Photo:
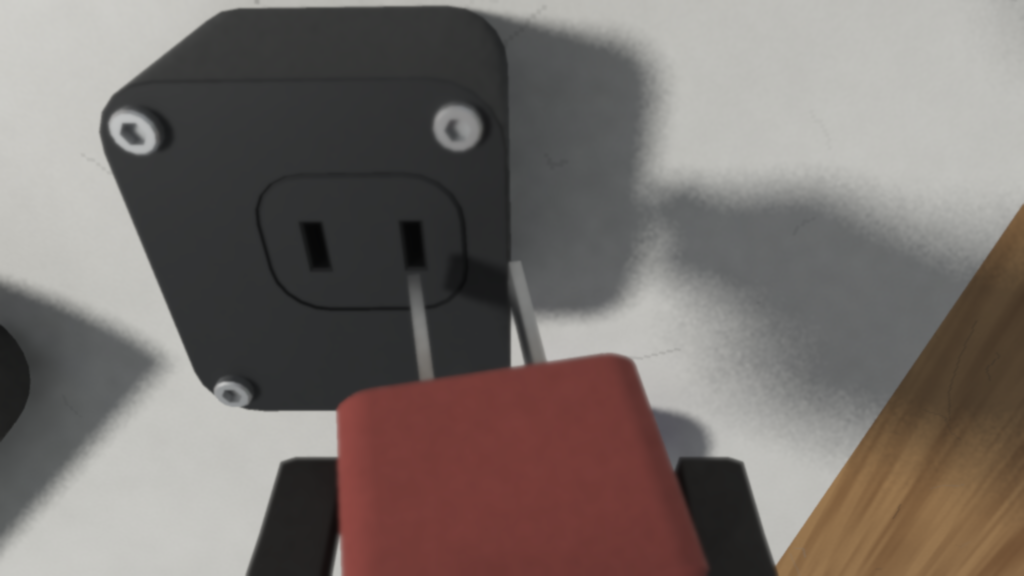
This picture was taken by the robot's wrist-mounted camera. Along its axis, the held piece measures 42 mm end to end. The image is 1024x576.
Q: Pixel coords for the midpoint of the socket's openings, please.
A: (364, 246)
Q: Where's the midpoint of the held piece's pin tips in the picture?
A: (464, 281)
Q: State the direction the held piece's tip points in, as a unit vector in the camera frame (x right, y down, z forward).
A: [-0.19, -0.77, 0.61]
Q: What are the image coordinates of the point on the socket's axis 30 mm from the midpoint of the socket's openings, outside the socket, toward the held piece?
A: (309, 423)
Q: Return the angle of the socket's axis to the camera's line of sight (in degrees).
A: 36
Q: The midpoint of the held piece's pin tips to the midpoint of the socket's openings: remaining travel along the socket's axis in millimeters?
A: 3.7 mm
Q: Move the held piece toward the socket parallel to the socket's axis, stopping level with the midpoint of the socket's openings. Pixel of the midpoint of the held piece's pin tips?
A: (466, 265)
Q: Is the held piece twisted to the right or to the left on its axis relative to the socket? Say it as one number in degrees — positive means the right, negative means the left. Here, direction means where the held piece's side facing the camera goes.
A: 1
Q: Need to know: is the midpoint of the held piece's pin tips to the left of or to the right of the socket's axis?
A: Right
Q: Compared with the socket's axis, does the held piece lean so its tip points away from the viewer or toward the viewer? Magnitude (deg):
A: 11° toward
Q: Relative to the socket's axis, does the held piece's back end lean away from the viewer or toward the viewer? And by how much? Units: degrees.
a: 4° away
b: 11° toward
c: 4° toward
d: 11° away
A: d
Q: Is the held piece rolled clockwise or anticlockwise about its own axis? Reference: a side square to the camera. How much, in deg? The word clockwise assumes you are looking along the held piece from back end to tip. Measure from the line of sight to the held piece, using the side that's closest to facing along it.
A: 5° clockwise
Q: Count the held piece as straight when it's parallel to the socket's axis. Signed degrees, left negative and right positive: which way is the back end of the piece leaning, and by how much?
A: +14°
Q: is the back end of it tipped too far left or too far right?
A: right
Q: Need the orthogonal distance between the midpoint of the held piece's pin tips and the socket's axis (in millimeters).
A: 13.4
